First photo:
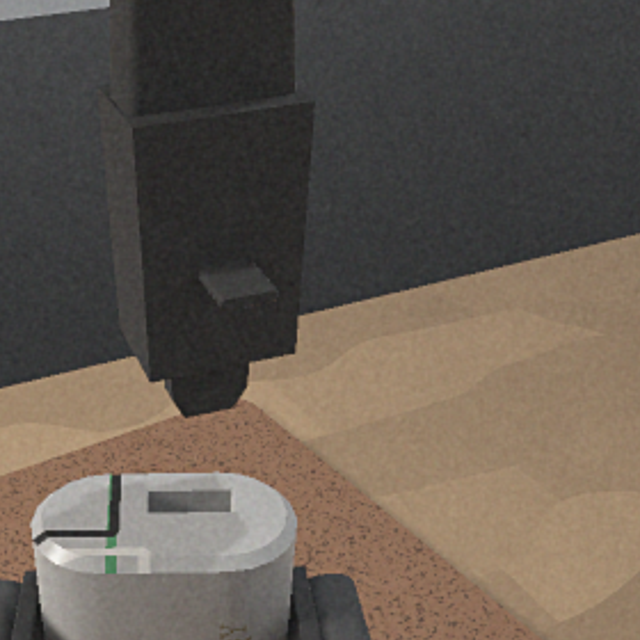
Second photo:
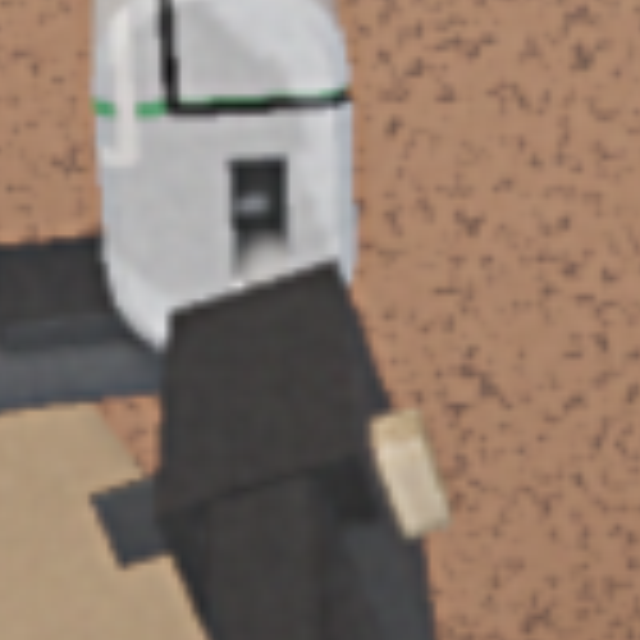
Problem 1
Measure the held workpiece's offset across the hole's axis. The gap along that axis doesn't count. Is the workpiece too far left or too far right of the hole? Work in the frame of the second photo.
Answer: right
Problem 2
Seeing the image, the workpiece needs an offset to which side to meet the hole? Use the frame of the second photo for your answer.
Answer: The left
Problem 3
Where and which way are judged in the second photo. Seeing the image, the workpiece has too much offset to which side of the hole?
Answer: The right
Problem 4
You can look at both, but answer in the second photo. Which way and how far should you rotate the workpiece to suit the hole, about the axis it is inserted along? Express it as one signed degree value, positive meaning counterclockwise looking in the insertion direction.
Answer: -17°
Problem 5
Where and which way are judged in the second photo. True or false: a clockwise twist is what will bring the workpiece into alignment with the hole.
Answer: True
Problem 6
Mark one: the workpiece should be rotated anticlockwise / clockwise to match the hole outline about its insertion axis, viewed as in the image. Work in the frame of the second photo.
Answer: clockwise
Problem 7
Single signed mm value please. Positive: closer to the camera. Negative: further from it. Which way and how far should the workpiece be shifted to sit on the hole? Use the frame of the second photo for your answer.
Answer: 1.5
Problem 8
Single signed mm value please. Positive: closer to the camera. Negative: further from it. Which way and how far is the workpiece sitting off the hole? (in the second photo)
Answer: -1.5
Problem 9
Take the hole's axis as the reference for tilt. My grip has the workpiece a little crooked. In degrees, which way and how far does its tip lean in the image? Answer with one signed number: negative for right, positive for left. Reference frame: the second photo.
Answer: -2°
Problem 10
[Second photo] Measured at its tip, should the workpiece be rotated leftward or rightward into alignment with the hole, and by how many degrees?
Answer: Leftward, 2°
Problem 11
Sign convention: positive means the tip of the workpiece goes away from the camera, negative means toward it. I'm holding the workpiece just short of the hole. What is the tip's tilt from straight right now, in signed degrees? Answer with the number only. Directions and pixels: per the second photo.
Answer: 2
